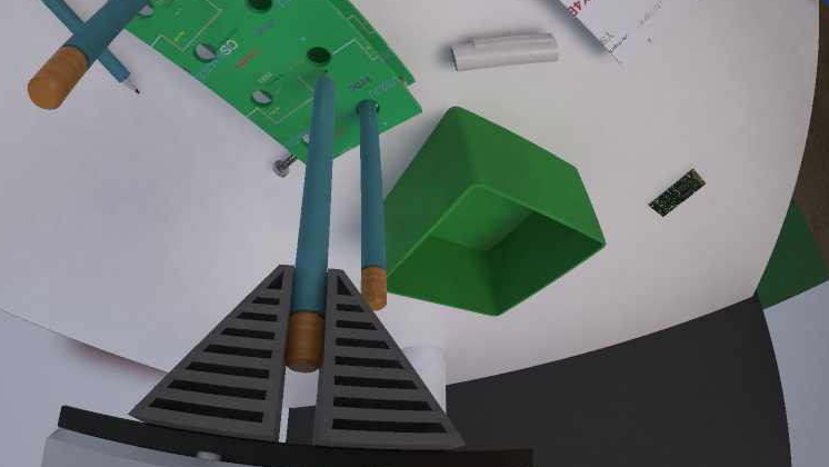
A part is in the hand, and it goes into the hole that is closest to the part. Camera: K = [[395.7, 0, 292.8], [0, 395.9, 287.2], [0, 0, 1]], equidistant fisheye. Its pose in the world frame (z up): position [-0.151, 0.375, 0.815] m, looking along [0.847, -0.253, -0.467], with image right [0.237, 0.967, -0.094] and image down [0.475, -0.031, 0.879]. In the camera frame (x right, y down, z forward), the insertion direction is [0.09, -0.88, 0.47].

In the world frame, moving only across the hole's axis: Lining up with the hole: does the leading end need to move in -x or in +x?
-x
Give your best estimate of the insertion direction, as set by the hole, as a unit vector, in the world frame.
[0.00, 0.00, -1.00]
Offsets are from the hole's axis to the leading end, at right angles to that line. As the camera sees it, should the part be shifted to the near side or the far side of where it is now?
the near side
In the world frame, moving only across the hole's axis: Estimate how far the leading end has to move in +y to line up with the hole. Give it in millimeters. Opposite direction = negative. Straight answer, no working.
-2
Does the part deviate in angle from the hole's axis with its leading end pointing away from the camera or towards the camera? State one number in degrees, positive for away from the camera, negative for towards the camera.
2.1
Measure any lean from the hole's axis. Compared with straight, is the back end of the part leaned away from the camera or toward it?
Toward the camera
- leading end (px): (326, 70)
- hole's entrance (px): (318, 58)
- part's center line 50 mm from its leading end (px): (321, 135)
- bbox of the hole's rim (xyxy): [306, 47, 330, 68]
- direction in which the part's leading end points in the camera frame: [0.09, -0.86, 0.50]
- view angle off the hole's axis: 28.7 degrees
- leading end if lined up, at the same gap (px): (318, 59)
